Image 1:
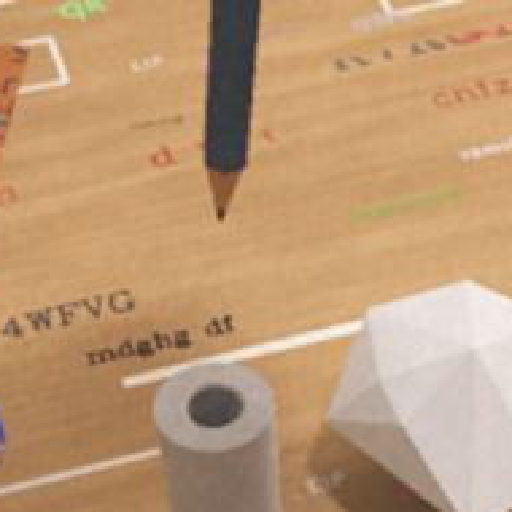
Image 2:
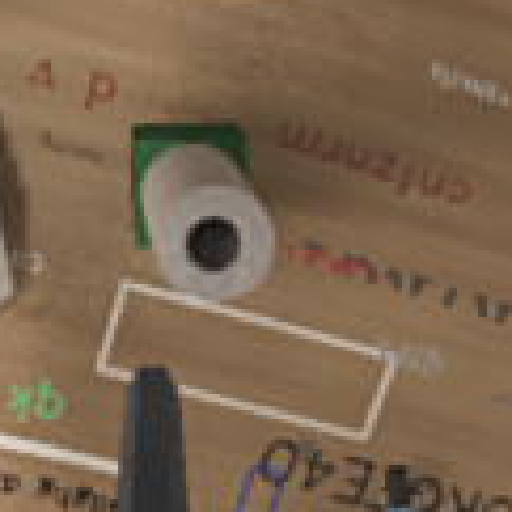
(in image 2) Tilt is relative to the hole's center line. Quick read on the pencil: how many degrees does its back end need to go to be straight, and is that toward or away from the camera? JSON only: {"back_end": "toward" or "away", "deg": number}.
{"back_end": "away", "deg": 9}

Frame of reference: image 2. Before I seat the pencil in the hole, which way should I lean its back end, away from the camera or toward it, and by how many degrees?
Away from the camera, by 9 degrees.

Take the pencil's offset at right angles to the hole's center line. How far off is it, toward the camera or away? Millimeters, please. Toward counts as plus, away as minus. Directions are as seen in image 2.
-10.3 mm

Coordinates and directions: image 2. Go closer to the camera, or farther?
Closer.

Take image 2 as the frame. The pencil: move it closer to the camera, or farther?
Closer

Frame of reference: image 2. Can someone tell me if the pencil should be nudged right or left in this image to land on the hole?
It should be nudged right.

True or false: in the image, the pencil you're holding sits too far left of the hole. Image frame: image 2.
True

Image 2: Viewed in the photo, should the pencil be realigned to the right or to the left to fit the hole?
Right
